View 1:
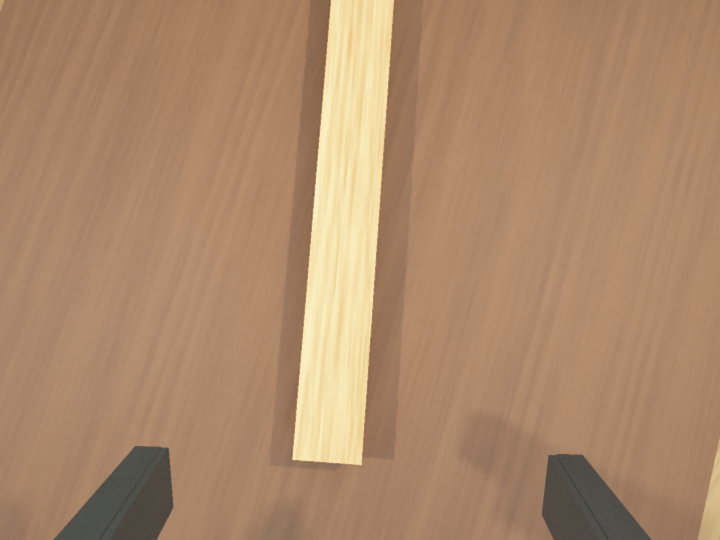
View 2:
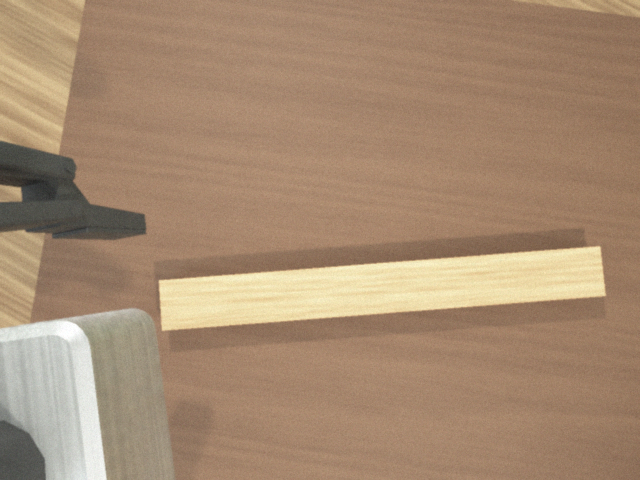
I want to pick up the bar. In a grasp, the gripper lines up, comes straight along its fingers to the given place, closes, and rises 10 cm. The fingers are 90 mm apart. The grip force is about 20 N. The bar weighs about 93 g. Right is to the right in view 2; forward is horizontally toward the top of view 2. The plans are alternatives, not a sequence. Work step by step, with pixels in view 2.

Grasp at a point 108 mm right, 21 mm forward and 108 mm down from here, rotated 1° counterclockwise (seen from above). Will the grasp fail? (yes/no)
Open fingertips: (365, 215) and (389, 361)
Their height above the table: 13 mm
Way in: clear.
The fingers overlap it by 11 mm from their tips.
Width at the pads: 30 mm
Once gripped, the pads press on it about 5° from head-on.
Weight: about 93 g
Center of mass: (380, 287)
The pads can hold that.
Answer: no

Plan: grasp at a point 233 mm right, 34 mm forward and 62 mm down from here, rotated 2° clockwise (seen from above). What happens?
Open fingertips: (611, 180) and (634, 350)
Their height above the table: 59 mm
Way in: clear.
Between the pads: nothing. They close 39 mm short of it.
Answer: The fingers miss it, and close on air.

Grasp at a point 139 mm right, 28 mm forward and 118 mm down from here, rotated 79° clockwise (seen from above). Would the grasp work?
Open fingertips: (357, 298) and (492, 254)
Their height above the table: 3 mm
Way in: a finger hits the bar at (338, 280).
Answer: No

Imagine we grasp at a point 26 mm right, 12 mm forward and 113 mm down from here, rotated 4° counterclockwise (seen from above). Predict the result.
Open fingertips: (229, 231) and (258, 374)
Their height above the table: 8 mm
Way in: clear.
The fingers overlap it by 15 mm from their tips.
Width at the pads: 32 mm
Once gripped, the pads press on it about 5° from head-on.
Weight: about 93 g
Center of mass: (380, 287)
The pads can hold that.
Answer: It's held firmly, and lifts cleanly.
